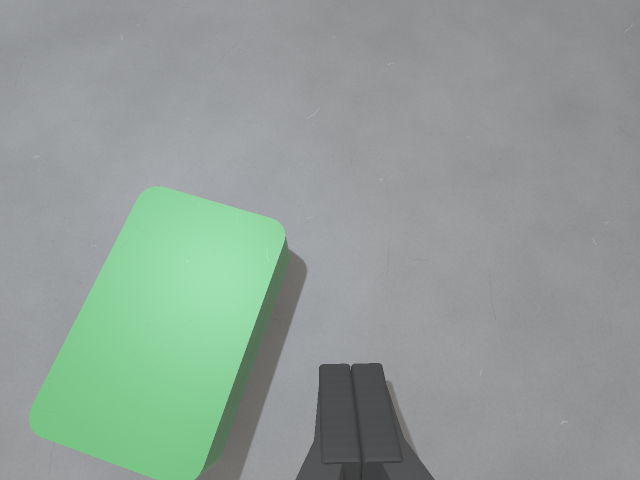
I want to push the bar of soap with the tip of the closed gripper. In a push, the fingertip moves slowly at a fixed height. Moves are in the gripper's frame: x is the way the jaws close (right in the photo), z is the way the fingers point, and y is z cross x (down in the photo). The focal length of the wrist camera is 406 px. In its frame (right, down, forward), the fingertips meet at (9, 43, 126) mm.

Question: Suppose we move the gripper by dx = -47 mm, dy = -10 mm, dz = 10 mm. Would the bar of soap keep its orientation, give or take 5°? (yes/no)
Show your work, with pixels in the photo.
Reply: The push goes from (350, 378) to (200, 334).
In the photo, it goes mostly left.
The center of mass is at (179, 323).
The push's line passes through the center of mass.
Pushing left, through the center of mass, slides it with almost no turn.
Answer: yes

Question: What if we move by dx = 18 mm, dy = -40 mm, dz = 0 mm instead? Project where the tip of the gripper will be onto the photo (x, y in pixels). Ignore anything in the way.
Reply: (418, 264)

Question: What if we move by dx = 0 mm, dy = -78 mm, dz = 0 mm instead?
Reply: (357, 118)

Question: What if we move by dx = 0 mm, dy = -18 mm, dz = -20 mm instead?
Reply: (358, 380)

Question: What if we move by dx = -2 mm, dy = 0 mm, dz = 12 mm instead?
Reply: (341, 353)

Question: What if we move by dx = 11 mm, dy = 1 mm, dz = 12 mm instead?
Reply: (379, 355)
